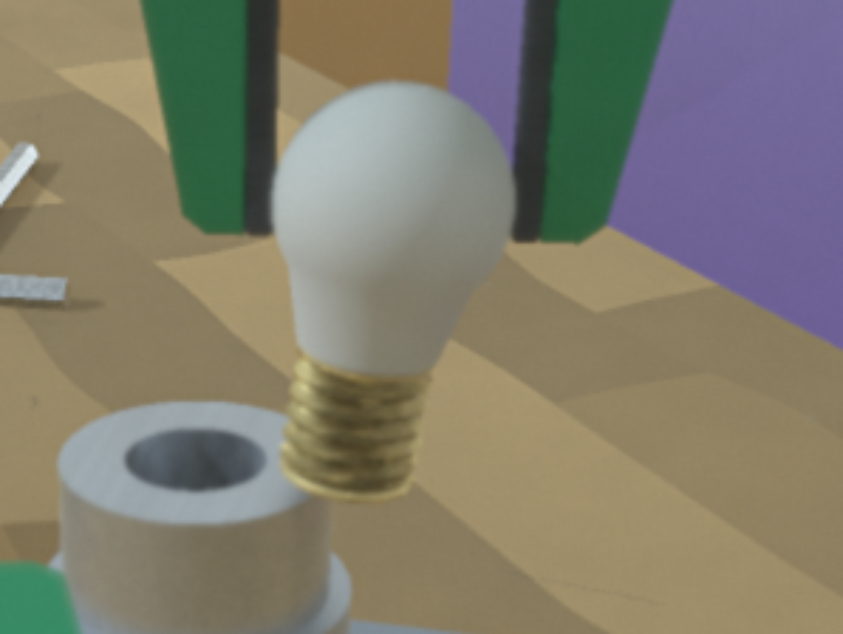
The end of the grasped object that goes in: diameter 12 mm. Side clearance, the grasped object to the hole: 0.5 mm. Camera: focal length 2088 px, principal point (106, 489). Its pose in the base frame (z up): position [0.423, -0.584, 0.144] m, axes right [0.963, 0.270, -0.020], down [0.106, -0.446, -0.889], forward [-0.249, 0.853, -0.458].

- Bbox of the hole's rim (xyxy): [124, 428, 267, 491]
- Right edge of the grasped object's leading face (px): (410, 485)
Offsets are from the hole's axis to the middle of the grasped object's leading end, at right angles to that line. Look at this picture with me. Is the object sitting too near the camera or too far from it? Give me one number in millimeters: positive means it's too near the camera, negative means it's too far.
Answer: +6.3 mm
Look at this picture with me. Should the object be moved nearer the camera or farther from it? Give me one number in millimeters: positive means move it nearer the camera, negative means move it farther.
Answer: -6.3 mm
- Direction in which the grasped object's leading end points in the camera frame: [-0.11, 0.90, 0.42]
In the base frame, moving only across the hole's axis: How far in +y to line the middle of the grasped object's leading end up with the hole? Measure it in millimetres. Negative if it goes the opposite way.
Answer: 3.6
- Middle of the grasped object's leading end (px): (344, 476)
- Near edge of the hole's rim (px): (192, 491)
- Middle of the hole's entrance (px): (195, 459)
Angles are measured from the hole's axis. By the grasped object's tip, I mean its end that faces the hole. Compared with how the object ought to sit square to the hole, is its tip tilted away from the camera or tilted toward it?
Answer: Toward it
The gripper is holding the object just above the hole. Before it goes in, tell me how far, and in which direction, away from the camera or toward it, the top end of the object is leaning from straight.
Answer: 2.7 degrees, away from the camera
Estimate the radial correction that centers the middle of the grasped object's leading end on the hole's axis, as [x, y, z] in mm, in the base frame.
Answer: [-14.1, 3.6, 0.0]
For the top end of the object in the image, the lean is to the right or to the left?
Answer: right
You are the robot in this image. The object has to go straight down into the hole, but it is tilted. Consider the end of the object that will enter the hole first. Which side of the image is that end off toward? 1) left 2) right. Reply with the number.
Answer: 1
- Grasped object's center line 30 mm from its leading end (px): (403, 140)
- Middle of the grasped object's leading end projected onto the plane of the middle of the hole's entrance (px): (344, 493)
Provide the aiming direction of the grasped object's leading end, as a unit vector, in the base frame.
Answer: [-0.12, -0.07, -0.99]
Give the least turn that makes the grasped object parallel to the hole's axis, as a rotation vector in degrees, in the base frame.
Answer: [4, -7, 0]
